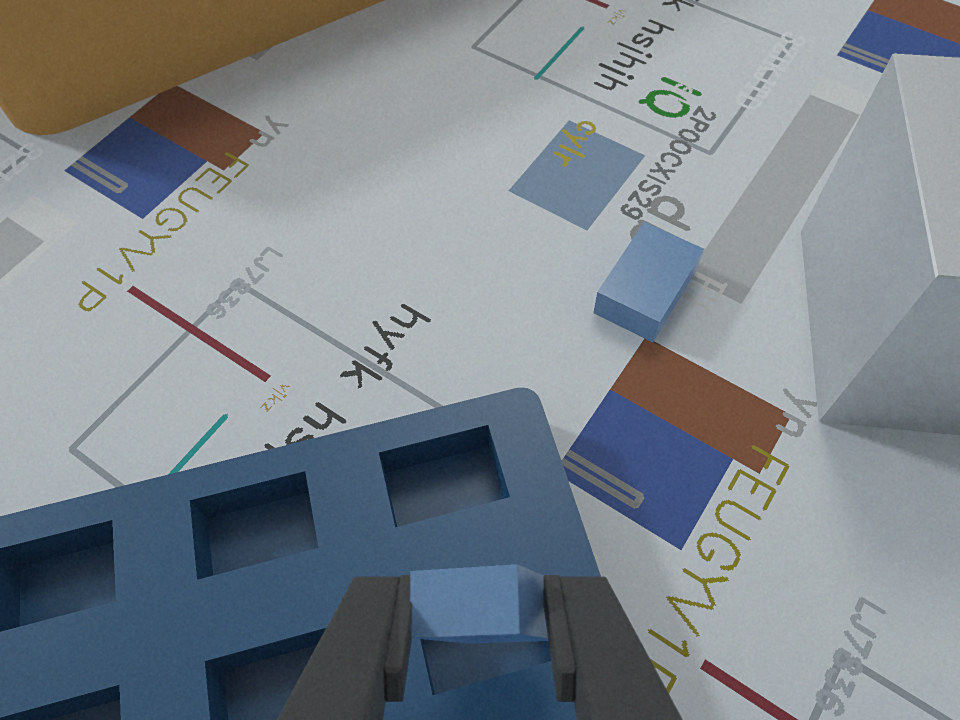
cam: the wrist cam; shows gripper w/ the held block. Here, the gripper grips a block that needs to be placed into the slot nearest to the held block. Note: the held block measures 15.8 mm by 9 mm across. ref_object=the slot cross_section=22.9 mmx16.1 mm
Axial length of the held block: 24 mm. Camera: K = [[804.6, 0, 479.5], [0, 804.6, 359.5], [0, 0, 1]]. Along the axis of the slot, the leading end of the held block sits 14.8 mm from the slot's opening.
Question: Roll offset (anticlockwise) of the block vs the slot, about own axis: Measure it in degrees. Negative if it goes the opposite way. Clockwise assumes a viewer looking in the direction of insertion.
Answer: -15
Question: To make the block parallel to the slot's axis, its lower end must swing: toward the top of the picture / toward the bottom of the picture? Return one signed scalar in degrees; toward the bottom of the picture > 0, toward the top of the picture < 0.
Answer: 8
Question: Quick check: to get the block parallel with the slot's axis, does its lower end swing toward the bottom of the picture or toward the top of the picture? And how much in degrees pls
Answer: Down, 8°
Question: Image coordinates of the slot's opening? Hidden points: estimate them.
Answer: [484, 630]
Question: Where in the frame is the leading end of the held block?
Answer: [513, 612]
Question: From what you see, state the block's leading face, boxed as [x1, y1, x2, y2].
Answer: [467, 582, 562, 643]
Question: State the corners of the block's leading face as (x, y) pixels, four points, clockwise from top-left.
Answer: [467, 587], [559, 582], [562, 640], [468, 643]
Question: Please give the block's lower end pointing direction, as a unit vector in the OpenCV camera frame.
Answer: [0.32, 0.34, 0.88]
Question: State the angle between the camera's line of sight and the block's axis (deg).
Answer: 17°
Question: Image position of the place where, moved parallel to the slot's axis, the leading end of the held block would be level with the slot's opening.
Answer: [512, 631]
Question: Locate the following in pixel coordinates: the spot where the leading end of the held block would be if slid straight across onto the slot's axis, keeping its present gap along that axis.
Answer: [482, 612]
